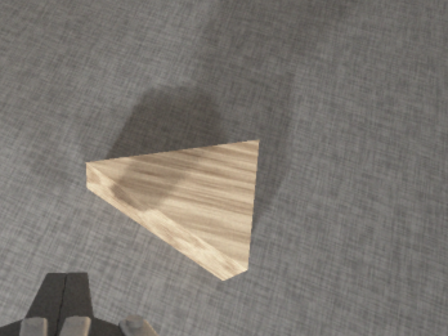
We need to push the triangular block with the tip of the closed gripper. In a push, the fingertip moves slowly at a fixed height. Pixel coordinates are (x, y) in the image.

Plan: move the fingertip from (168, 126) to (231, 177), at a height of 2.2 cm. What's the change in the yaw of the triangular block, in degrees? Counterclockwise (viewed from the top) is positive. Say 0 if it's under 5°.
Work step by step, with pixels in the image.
In the image, it goes mostly right.
The center of mass is at (187, 199).
The push's line passes above the center of mass.
Pushing right, above the center of mass, turns it clockwise.
Answer: -27
